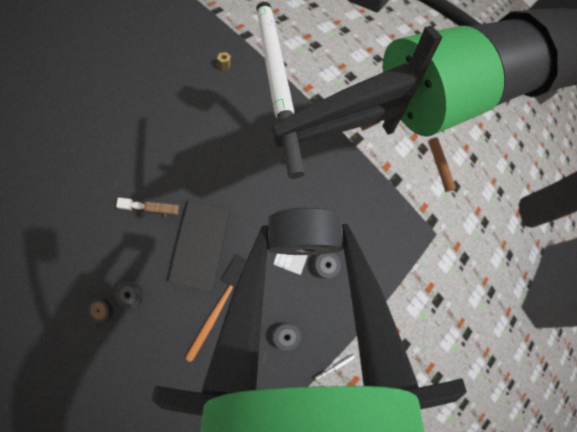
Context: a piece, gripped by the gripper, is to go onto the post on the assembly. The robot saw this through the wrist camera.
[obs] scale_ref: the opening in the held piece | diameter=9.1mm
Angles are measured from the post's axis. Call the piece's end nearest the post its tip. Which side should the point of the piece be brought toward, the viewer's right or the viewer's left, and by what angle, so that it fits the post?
The viewer's left, 9°
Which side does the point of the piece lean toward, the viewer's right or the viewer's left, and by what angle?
The viewer's right, 9°
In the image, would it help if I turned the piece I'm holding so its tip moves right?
No
